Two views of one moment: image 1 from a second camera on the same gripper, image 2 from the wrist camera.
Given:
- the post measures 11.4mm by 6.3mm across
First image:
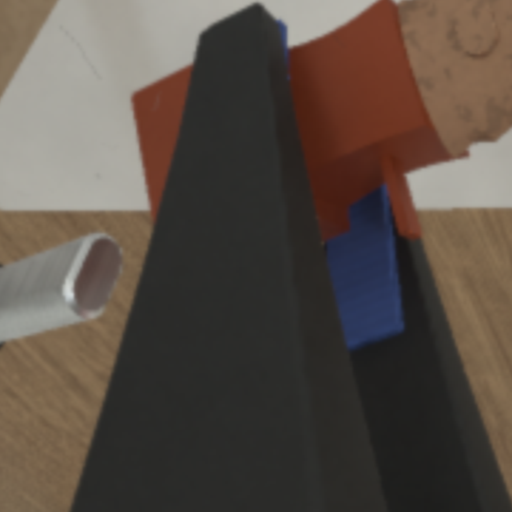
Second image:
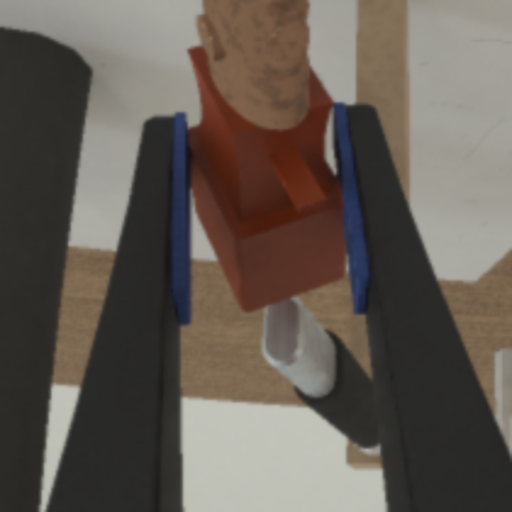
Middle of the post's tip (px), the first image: [97, 274]
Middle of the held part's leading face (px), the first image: [181, 187]
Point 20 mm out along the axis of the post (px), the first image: [202, 241]
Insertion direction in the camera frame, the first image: [-0.70, 0.30, 0.65]
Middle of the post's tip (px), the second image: [282, 328]
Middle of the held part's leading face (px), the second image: [268, 242]
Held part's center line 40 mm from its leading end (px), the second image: [255, 25]
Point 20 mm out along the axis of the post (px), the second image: [247, 290]
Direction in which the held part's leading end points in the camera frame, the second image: [0.03, 0.70, 0.71]
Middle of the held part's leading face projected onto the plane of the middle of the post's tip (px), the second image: [285, 265]
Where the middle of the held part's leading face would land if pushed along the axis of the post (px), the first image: [127, 208]

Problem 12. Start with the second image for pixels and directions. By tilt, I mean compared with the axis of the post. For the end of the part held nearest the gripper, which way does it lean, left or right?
right

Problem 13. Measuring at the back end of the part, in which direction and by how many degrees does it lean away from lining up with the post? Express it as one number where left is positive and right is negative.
-11°

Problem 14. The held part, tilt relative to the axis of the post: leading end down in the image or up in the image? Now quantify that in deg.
Down, 17°

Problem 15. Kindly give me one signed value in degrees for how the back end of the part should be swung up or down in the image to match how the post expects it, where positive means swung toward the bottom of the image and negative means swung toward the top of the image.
+17°

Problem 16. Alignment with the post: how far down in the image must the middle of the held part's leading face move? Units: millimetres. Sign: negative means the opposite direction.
+10

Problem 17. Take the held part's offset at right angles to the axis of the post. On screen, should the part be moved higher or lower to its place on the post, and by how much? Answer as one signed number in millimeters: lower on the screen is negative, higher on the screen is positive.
-10 mm

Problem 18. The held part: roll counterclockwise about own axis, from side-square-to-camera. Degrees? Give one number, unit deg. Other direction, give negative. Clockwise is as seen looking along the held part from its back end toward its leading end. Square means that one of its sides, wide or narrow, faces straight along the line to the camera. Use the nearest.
+19

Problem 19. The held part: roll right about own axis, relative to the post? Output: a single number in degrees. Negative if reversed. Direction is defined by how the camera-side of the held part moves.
+28

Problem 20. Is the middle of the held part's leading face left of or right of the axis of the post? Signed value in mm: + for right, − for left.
+1

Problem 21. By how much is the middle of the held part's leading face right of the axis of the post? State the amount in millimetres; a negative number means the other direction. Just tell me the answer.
+1

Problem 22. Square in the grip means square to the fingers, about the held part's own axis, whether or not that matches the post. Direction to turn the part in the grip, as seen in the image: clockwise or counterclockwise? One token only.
clockwise
